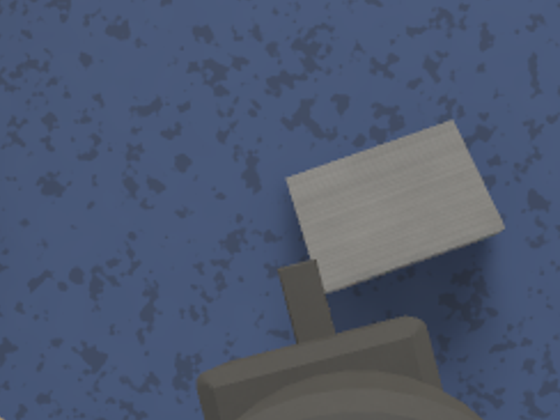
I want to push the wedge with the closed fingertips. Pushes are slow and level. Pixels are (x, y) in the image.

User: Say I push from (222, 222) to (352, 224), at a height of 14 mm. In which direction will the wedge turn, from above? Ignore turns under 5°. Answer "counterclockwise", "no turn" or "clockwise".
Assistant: no turn
